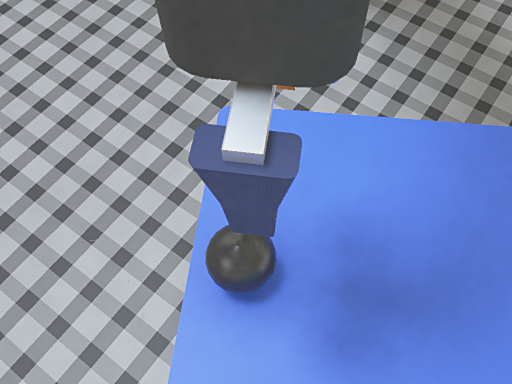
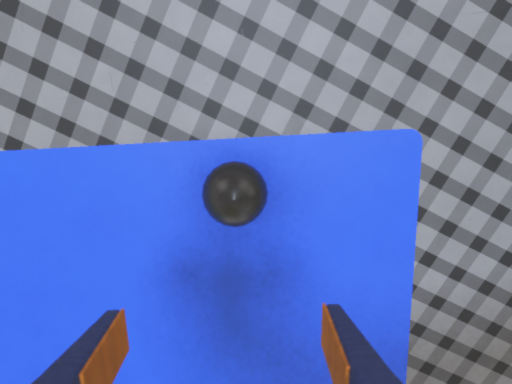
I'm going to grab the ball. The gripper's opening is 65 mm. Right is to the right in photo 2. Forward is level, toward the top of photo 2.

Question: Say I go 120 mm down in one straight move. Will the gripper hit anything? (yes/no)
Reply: no
